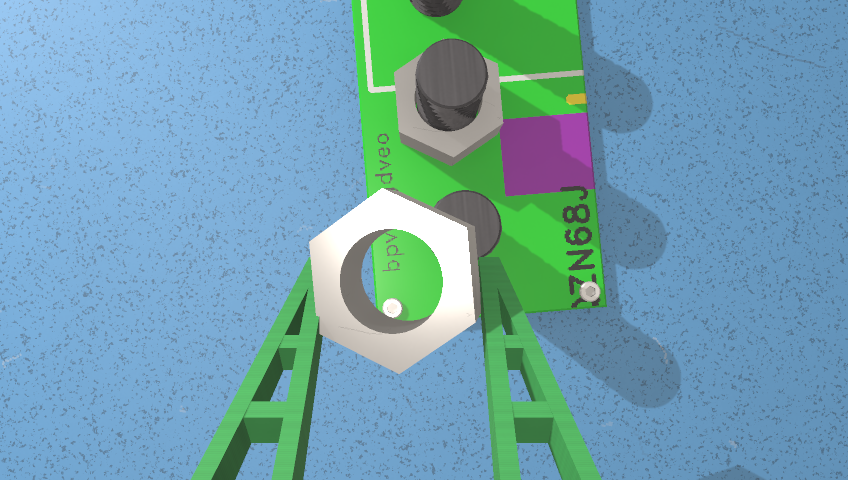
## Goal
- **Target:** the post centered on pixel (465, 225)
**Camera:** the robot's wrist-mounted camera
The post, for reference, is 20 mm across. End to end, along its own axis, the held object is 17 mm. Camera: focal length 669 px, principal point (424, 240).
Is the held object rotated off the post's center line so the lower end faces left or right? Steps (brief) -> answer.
Lower end at (406, 274)
10 mm back along its center line: (397, 278)
If it were straight, that would be at (405, 274)
The difference has a component of 7.9 px left
At about 4.81 px/mm, that's 7.9 / 4.81 = 1.6 mm
Its top leans asin(1.6 / 10) = 9° that way, so its lower end points right
Answer: Right

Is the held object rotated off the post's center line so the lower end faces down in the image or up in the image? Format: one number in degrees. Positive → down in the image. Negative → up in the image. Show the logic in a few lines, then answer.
Lower end at (406, 274)
10 mm back along its center line: (397, 278)
If it were straight, that would be at (405, 274)
The difference has a component of 4.2 px down in the image
At about 4.82 px/mm, that's 4.2 / 4.82 = 0.9 mm
Its top leans asin(0.9 / 10) = 5° that way, so its lower end points up in the image
Answer: -5

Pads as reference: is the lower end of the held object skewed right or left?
Right

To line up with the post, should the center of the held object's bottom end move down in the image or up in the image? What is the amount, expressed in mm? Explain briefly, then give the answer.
Lower end at (406, 274), post at (465, 225)
Gap along the axis ≈ 27.8 mm
Pushed straight on, it lands at (409, 274)
Its miss has a component of 48.6 px down in the image
Scale that way ≈ 3.77 px/mm
Offset = 48.6 / 3.77 = 12.9 mm
Answer: 12.9 mm up

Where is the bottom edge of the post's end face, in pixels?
(465, 259)

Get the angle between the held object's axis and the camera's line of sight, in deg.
12

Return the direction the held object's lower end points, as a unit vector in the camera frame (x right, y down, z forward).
[0.16, -0.03, 0.99]

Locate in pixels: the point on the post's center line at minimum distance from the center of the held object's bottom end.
(473, 216)
